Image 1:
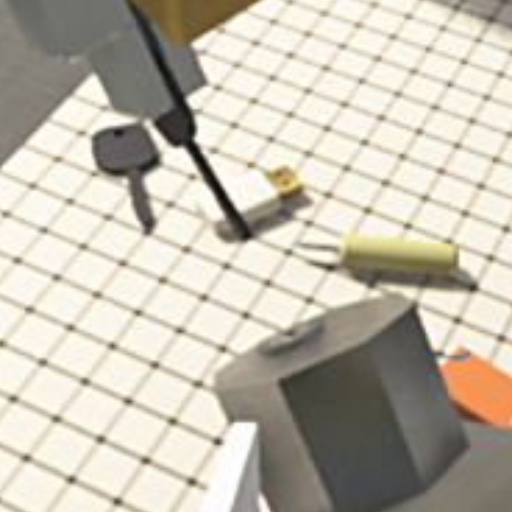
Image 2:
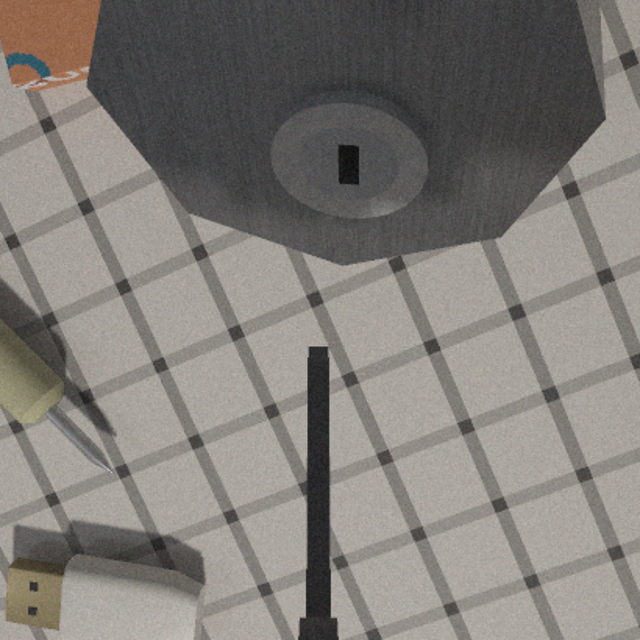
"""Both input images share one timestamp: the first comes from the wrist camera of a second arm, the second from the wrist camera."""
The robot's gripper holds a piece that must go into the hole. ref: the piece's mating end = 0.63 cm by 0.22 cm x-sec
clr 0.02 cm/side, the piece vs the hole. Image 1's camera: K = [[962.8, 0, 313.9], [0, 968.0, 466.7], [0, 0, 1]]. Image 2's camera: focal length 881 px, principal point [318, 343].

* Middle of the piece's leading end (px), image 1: [248, 241]
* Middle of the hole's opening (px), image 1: [289, 334]
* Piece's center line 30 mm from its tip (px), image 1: [185, 138]
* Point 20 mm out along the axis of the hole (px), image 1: [260, 265]
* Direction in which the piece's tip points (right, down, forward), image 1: [0.52, 0.80, 0.31]
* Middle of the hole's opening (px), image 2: [348, 164]
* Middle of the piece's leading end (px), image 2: [318, 351]
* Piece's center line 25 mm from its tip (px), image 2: [318, 585]
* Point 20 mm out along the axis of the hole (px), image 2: [326, 294]
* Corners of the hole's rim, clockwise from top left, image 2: [337, 144], [358, 145], [359, 184], [339, 183]
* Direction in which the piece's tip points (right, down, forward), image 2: [0.00, -0.86, 0.50]
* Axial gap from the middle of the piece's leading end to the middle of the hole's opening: 27.1 mm
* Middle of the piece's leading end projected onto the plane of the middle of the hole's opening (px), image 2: [348, 168]
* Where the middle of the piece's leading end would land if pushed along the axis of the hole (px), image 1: [288, 334]
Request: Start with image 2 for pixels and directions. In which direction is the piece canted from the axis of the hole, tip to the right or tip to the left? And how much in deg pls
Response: Left, 8°
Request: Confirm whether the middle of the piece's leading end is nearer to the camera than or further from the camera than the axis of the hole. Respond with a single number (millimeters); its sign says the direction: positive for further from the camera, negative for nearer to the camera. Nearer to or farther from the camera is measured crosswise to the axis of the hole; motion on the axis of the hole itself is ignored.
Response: 0.6
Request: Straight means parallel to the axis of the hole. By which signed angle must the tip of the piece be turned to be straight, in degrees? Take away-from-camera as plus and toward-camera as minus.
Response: +2°
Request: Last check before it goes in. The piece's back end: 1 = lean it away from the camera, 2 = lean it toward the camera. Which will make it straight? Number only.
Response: 2
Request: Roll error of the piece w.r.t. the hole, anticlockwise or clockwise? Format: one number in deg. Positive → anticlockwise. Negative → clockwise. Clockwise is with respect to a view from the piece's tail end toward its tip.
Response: -3
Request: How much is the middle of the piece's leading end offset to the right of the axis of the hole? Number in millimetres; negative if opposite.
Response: 0.1
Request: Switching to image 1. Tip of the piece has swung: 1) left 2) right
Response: 2
